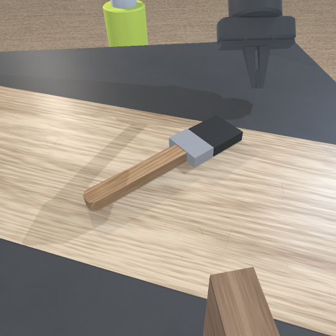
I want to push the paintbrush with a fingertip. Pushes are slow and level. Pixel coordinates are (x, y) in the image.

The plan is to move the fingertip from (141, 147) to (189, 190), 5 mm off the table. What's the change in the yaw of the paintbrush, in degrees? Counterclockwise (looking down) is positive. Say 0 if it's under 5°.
39
